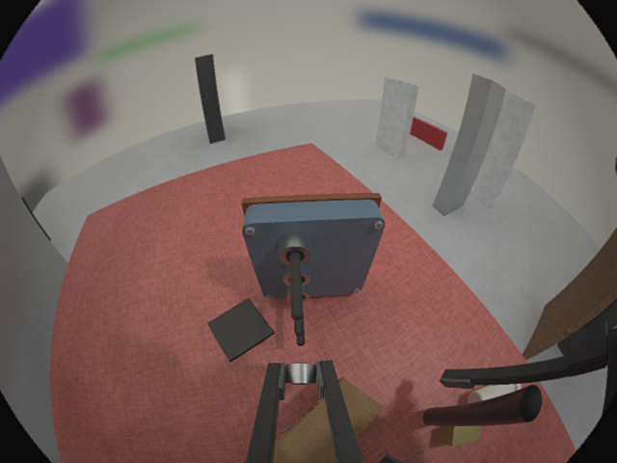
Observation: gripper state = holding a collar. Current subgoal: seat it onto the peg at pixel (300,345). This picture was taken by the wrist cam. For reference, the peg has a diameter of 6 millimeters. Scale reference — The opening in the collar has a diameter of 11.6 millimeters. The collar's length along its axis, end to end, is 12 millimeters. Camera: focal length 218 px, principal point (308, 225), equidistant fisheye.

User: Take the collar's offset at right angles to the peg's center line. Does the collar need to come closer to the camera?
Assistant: No.

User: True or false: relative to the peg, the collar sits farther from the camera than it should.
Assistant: False
